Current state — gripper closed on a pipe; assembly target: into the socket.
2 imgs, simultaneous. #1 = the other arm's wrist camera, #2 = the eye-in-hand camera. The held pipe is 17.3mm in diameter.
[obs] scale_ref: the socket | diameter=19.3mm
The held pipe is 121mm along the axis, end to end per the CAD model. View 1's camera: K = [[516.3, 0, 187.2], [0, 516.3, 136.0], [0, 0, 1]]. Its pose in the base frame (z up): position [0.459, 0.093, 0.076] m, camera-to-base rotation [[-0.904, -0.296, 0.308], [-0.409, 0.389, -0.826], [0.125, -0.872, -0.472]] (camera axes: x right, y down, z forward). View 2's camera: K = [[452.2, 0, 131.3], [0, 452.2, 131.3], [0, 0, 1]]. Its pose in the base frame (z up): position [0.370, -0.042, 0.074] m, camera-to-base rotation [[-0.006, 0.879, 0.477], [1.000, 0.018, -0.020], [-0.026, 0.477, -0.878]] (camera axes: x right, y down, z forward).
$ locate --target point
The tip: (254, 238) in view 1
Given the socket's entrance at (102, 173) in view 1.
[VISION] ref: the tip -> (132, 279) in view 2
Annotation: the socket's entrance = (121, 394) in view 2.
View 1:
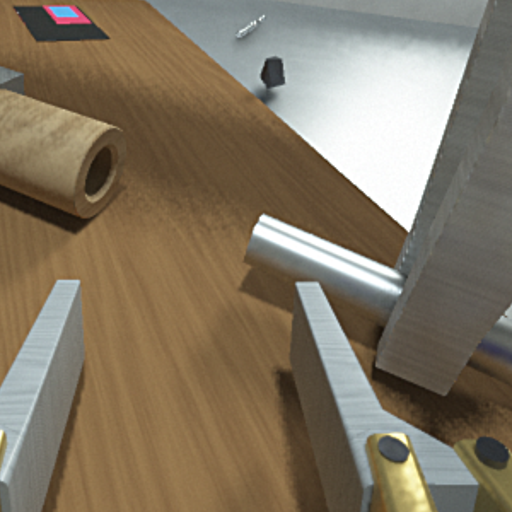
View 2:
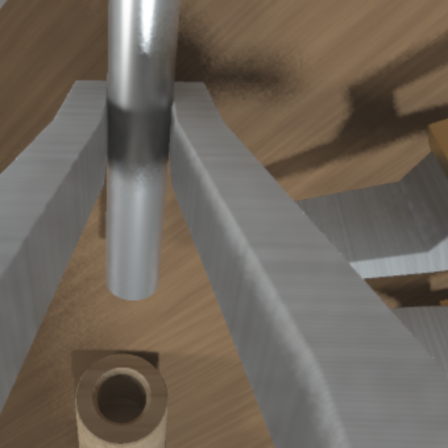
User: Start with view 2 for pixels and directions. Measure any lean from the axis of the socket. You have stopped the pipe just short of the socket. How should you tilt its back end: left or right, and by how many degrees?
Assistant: Left, 2°
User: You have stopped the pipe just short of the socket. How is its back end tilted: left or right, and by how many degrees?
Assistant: Right, 2°
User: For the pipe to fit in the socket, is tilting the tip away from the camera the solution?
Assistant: Yes
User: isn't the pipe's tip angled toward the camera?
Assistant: yes
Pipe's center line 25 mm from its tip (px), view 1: (327, 271)
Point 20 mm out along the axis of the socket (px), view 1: (149, 190)
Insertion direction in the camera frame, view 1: [-0.90, -0.30, 0.31]
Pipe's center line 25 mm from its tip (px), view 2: (135, 216)
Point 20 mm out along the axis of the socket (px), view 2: (121, 362)
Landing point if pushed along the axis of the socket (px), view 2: (131, 393)
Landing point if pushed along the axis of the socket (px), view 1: (96, 178)
